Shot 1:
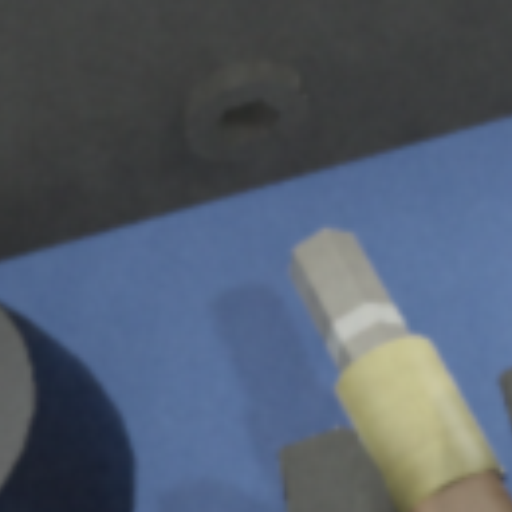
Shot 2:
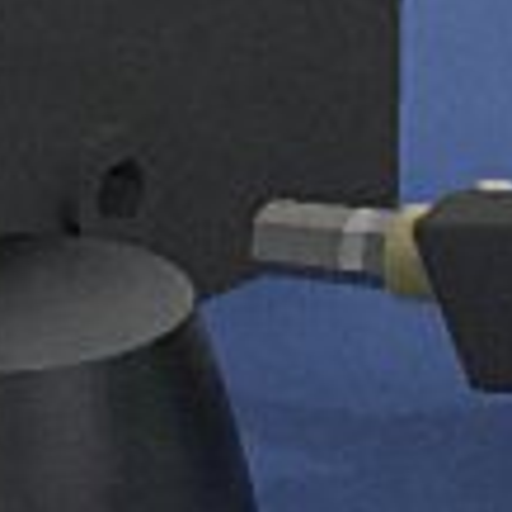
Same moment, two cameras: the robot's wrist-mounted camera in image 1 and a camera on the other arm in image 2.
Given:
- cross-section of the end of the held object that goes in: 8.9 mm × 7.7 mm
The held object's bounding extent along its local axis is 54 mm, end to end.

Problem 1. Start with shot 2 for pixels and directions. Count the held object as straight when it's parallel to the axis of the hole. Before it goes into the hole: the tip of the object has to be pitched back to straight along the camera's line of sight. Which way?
Away from the lens
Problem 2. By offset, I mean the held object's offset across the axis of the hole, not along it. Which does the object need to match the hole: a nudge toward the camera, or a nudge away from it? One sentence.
It needs a nudge toward the camera.
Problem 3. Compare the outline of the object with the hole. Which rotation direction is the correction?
Clockwise
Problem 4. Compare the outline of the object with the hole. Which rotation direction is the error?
Counterclockwise
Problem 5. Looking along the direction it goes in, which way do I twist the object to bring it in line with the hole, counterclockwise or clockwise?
Twist it 15.5° clockwise.
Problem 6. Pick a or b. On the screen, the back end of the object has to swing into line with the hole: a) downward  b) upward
a
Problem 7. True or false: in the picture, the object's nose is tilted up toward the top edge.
False
